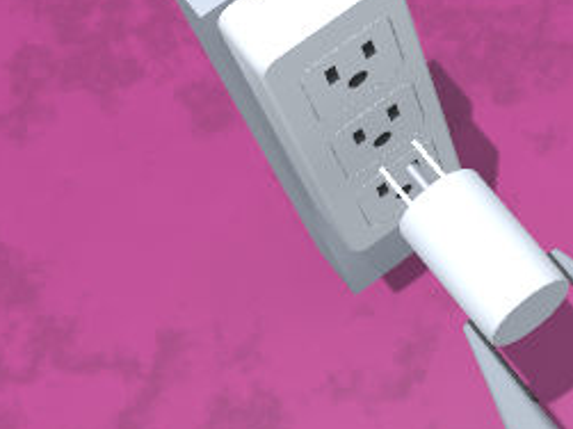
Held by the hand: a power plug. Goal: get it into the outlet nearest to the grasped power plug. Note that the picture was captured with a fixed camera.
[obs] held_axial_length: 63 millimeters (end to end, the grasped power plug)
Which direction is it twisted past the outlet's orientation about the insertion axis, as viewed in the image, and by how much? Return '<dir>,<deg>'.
counterclockwise,9
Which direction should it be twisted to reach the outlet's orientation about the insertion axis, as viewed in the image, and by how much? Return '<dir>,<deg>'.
clockwise,9
